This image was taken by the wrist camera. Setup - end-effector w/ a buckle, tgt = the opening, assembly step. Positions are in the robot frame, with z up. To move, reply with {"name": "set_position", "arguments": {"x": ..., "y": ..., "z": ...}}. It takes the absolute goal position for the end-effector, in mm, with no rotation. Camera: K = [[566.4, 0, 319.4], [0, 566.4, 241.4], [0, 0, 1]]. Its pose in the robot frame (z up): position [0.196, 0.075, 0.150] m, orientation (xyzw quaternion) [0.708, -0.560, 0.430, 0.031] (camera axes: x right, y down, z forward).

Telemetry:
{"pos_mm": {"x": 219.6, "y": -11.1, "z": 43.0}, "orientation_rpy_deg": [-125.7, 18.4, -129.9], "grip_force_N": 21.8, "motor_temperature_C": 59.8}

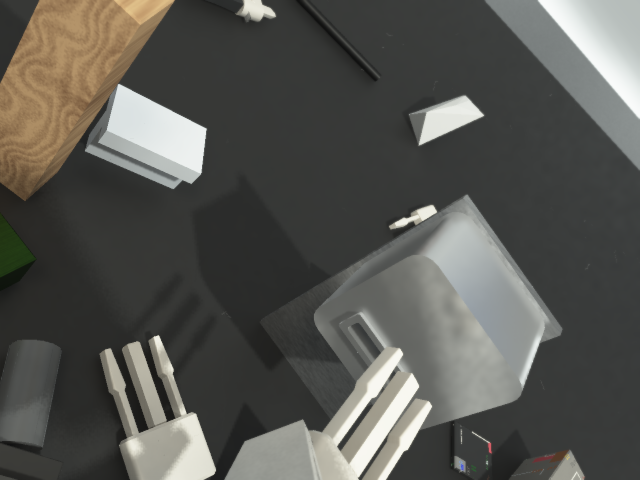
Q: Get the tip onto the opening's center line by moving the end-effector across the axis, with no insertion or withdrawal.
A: {"name": "set_position", "arguments": {"x": 221.3, "y": -9.0, "z": 22.2}}

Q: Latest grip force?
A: 21.8 N
